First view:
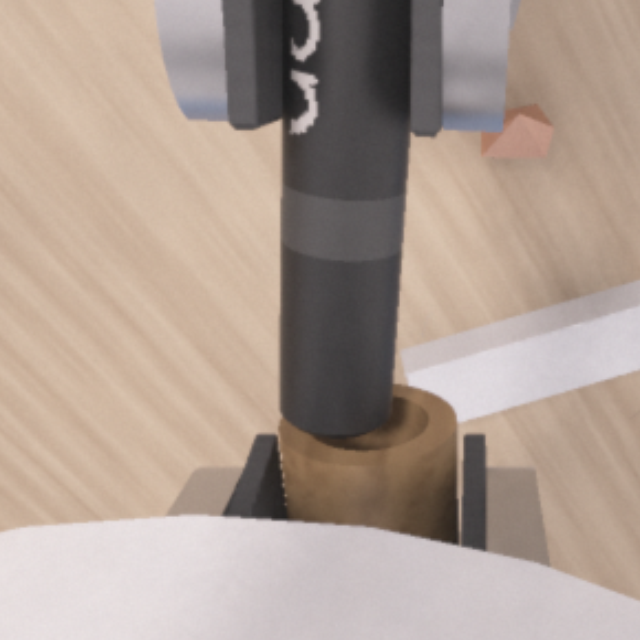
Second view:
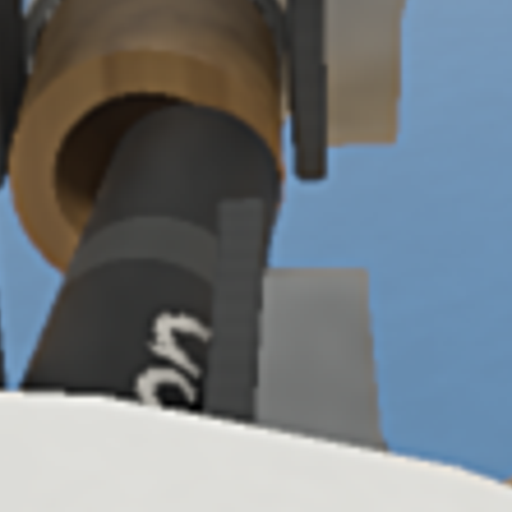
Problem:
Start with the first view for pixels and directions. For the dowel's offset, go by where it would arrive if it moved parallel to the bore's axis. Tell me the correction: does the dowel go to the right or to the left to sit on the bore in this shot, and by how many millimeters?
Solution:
To the right, 3.3 millimeters
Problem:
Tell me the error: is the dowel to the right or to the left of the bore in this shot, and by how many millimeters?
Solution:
To the left, 3.3 millimeters
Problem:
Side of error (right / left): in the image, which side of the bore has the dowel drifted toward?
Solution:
Left
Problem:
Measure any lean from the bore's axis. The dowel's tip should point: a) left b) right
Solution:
b
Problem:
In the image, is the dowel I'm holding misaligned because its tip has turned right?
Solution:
No
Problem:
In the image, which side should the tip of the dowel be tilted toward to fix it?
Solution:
Right
